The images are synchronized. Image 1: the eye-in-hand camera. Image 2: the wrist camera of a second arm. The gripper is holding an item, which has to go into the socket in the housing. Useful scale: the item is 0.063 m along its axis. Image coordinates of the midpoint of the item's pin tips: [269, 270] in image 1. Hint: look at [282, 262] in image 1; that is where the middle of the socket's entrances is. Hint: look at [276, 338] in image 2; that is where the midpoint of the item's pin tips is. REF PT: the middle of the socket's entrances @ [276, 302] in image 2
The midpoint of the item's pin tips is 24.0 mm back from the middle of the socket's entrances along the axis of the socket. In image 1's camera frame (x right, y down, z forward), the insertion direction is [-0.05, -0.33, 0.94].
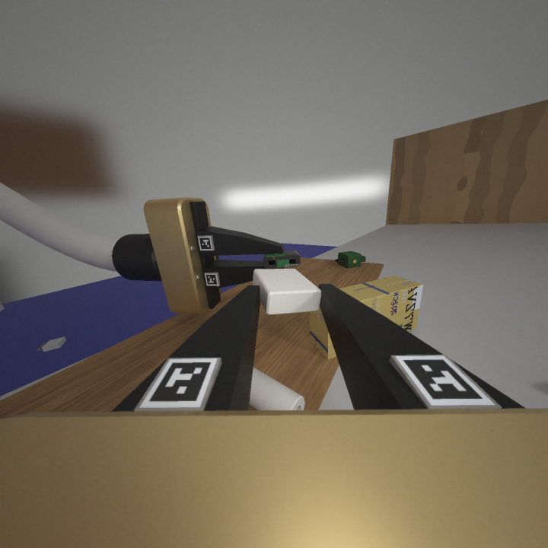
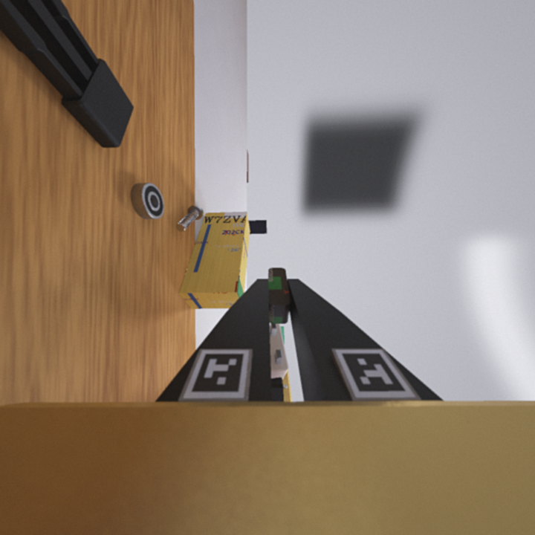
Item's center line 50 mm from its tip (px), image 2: [272, 356]
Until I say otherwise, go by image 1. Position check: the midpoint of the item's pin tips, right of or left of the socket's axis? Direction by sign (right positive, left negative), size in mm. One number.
-14.5
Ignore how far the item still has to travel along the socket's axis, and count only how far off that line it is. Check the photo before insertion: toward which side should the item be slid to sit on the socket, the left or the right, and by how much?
The right, 14.5 mm
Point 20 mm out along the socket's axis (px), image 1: [283, 268]
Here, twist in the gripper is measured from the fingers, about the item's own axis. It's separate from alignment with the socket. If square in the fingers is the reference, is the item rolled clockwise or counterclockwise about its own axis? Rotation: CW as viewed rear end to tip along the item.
Clockwise
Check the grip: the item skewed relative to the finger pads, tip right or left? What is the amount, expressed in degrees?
Left, 18°
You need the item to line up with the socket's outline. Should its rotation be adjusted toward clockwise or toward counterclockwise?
It should be adjusted toward counterclockwise.
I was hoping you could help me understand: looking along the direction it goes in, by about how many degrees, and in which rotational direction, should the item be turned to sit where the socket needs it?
9° counterclockwise
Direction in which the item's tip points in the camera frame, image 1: [-0.30, -0.33, 0.90]
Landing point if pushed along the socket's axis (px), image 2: [277, 318]
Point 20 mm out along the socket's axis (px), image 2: [275, 319]
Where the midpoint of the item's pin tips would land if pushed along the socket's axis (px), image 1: [268, 263]
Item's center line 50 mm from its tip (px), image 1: [288, 293]
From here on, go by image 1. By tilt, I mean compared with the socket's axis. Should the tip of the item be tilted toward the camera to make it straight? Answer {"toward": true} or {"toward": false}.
{"toward": false}
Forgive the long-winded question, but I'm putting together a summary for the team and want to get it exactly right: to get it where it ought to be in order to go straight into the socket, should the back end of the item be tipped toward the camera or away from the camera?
Toward
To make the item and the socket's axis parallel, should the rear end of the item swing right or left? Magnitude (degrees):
Left, 14°
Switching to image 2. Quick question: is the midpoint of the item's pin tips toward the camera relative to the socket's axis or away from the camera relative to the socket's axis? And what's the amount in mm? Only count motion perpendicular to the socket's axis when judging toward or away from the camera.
Toward, 14.5 mm
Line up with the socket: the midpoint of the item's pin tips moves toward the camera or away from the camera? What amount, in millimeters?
Away, 14.5 mm
